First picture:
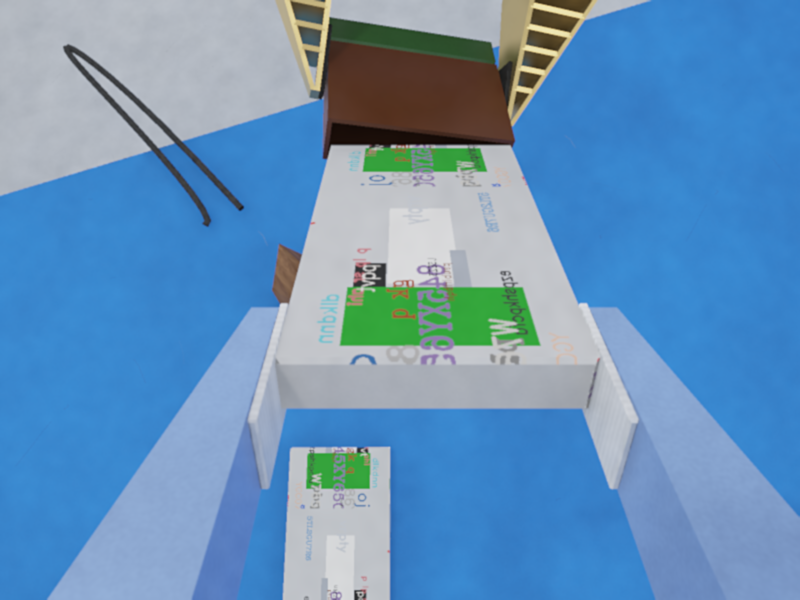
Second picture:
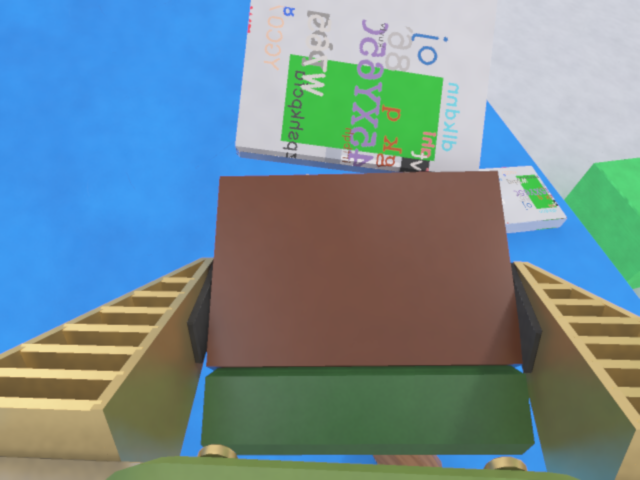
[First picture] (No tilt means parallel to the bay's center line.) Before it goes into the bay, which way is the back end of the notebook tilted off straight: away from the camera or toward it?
The back end is tilted 22° toward the camera.
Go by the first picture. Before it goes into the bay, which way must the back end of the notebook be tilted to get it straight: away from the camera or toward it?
The back end must be tilted 22° away from the camera.
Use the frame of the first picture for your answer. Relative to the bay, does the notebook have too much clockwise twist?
No.
